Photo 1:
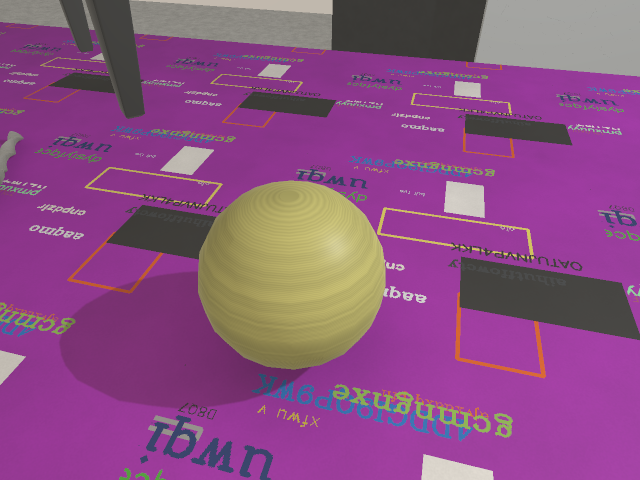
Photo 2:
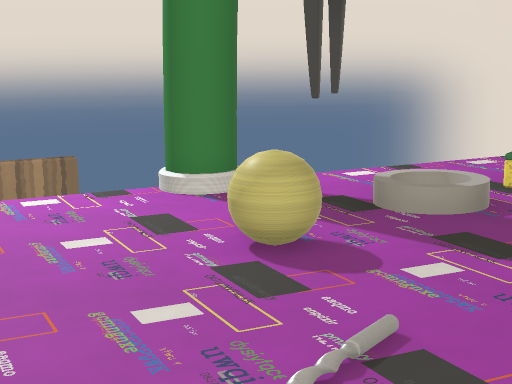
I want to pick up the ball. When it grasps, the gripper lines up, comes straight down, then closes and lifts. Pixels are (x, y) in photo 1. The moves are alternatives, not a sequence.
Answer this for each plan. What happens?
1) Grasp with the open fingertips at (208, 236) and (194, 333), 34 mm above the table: It slips out as the fingers close.
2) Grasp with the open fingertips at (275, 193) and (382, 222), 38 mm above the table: The fingers miss it, and close on air.
